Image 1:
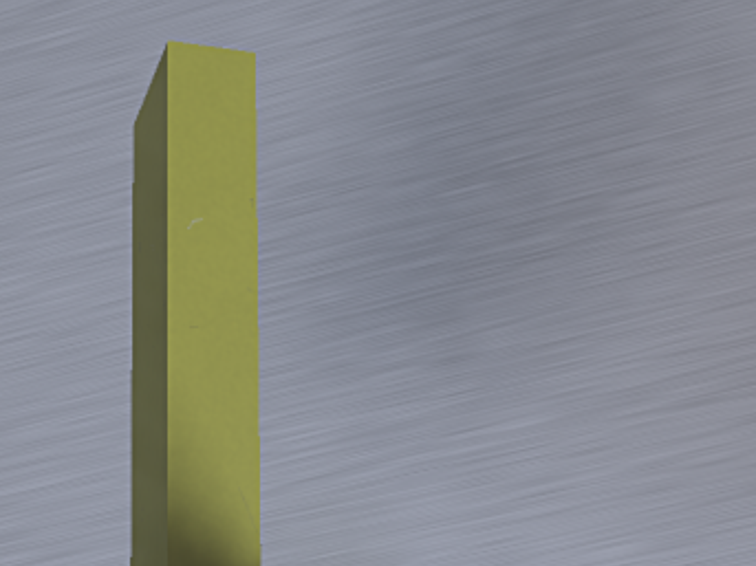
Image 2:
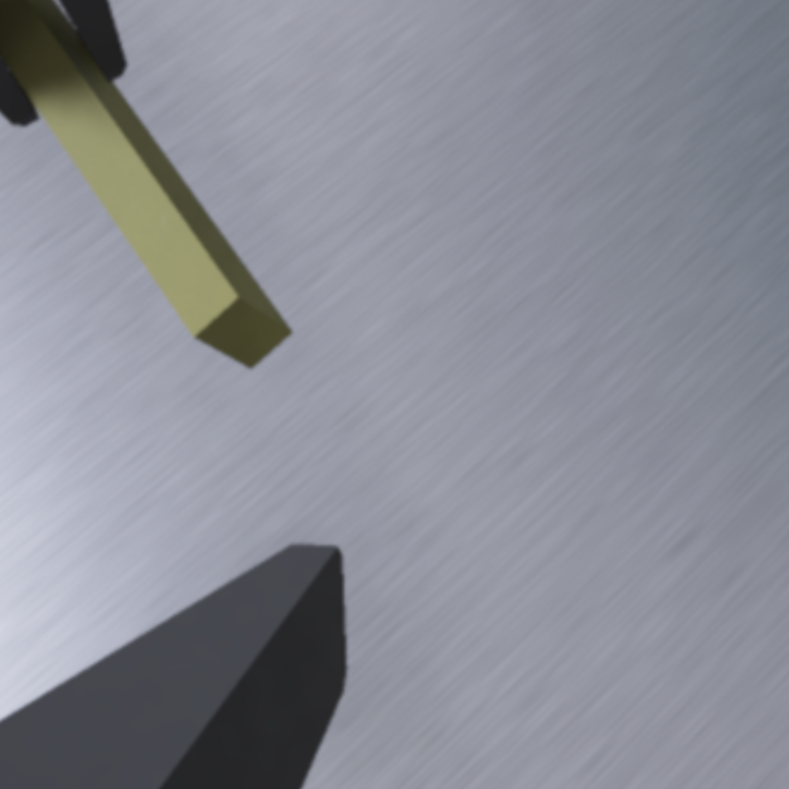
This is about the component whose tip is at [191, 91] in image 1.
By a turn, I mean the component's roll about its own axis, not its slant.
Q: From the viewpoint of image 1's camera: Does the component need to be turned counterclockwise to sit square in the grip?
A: yes

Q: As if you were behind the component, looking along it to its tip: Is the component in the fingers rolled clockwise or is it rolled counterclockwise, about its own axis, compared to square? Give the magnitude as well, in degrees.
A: clockwise, 17°
